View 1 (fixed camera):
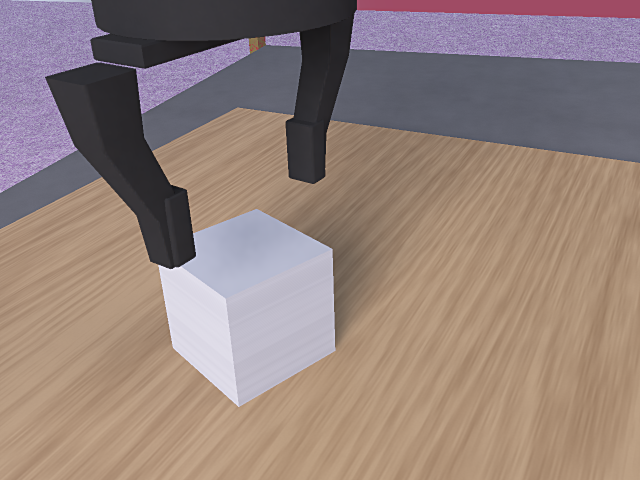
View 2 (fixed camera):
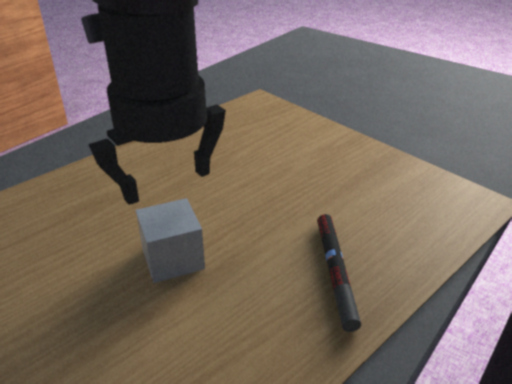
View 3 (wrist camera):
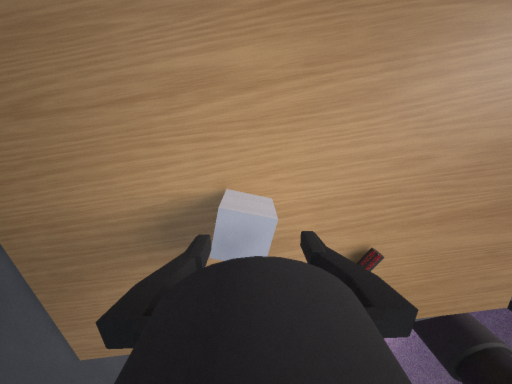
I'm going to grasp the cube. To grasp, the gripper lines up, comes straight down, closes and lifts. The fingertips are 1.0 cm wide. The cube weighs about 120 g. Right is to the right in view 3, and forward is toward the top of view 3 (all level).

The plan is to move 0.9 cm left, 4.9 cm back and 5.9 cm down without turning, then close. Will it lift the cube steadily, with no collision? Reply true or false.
false
